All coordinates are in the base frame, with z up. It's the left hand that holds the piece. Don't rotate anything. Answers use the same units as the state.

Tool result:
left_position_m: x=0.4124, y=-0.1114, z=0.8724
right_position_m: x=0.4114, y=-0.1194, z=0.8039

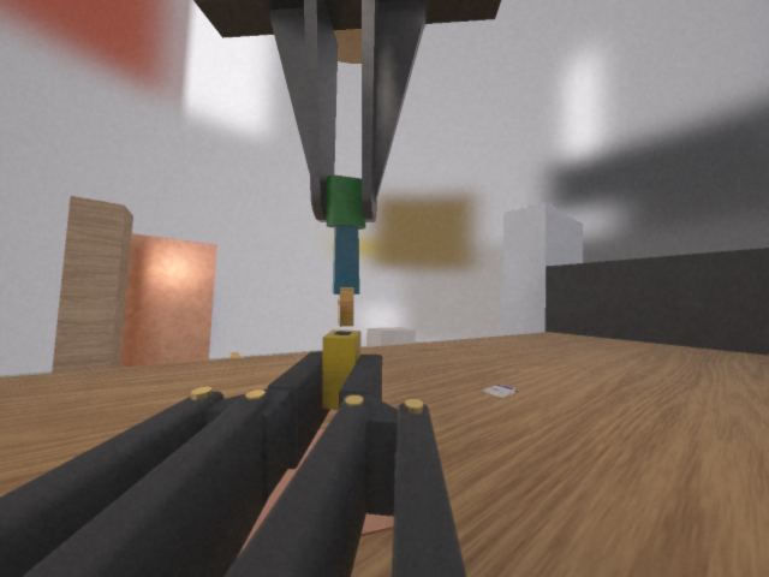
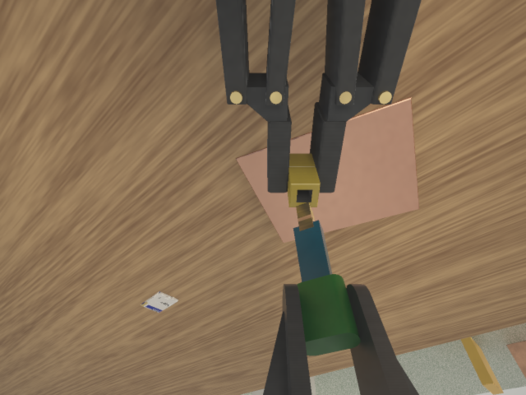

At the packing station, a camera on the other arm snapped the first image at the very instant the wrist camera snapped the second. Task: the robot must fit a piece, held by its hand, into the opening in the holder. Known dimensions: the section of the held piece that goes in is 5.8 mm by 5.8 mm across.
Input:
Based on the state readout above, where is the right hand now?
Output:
x=0.4114, y=-0.1194, z=0.8039
